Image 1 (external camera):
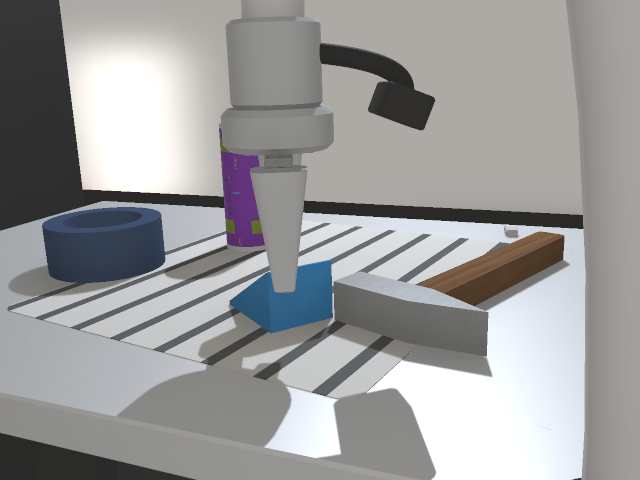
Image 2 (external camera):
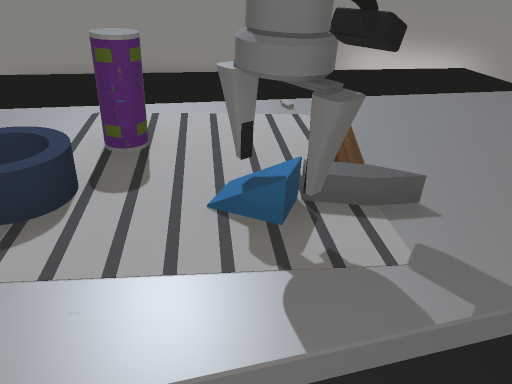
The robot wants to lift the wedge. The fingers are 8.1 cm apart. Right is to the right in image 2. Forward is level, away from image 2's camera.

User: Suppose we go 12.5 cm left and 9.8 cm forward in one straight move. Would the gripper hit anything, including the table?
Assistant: Yes
